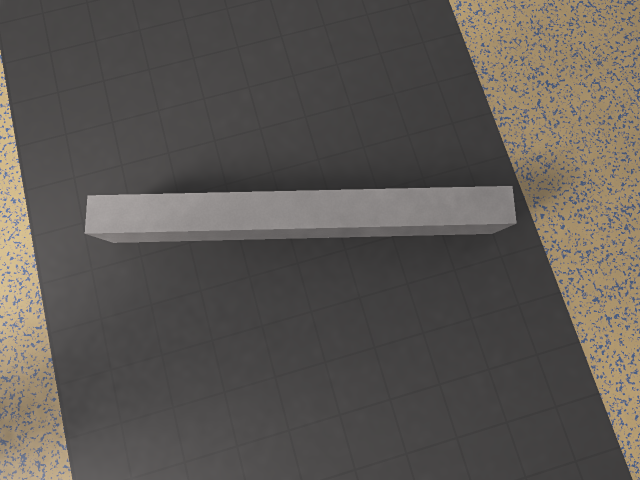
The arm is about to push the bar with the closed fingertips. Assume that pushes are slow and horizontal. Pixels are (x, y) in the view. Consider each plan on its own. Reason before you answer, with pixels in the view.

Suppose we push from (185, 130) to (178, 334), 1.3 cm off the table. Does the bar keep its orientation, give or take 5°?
Center of mass: (302, 215)
Looking along the push, its line passes 5.7 cm right of the center of mass.
Pushing on the right turns it counterclockwise.
Answer: No

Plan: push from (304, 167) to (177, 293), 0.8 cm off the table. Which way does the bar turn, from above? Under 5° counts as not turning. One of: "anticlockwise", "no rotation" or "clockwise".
Center of mass: (302, 215)
Looking along the push, its line passes 1.7 cm right of the center of mass.
Pushing on the right turns it counterclockwise.
Answer: anticlockwise

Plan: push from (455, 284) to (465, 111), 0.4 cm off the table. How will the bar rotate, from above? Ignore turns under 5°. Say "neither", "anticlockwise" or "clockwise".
Center of mass: (302, 215)
Looking along the push, its line passes 7.7 cm right of the center of mass.
Pushing on the right turns it counterclockwise.
Answer: anticlockwise

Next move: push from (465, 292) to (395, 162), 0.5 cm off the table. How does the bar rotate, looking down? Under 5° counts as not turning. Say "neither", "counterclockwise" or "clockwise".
Center of mass: (302, 215)
Looking along the push, its line passes 5.5 cm right of the center of mass.
Pushing on the right turns it counterclockwise.
Answer: counterclockwise

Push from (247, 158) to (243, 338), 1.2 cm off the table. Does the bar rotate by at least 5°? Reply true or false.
Center of mass: (302, 215)
Looking along the push, its line passes 2.7 cm right of the center of mass.
Pushing on the right turns it counterclockwise.
Answer: true

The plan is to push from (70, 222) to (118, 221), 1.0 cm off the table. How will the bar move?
Center of mass: (302, 215)
The line of the push goes through the center of mass.
That leaves almost no lever to turn it.
Answer: It slides along with almost no turn.

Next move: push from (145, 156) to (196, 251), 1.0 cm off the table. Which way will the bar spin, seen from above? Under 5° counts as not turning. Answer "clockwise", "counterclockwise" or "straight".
Center of mass: (302, 215)
Looking along the push, its line passes 5.2 cm right of the center of mass.
Pushing on the right turns it counterclockwise.
Answer: counterclockwise
